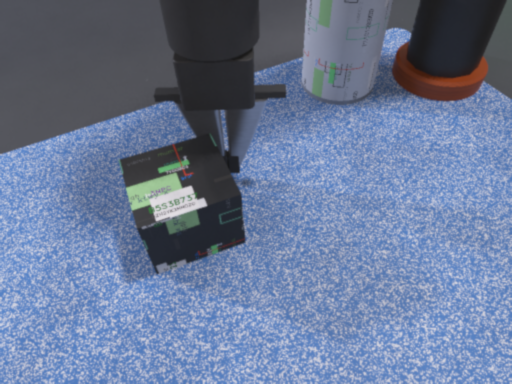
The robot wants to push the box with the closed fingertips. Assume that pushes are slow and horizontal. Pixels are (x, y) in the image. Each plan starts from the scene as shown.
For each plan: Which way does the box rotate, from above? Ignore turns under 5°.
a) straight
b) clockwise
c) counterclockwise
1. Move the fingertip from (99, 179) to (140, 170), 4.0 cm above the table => b
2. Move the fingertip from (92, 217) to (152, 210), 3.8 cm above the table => c
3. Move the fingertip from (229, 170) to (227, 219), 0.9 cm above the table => b
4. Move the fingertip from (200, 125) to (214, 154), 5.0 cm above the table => b
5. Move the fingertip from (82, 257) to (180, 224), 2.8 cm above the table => c
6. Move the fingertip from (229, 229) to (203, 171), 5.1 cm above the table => c
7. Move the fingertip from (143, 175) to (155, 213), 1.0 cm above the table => c
